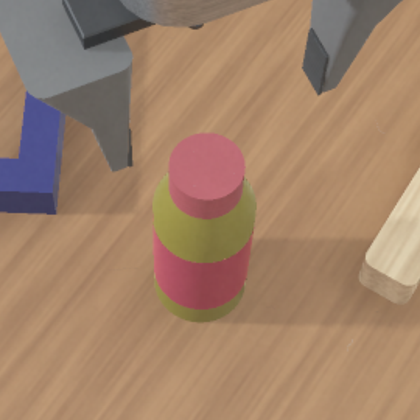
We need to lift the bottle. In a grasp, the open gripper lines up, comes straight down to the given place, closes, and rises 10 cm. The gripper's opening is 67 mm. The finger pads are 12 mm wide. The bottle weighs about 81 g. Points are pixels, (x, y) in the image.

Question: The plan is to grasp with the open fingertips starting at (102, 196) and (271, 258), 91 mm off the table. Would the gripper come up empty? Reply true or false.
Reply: true
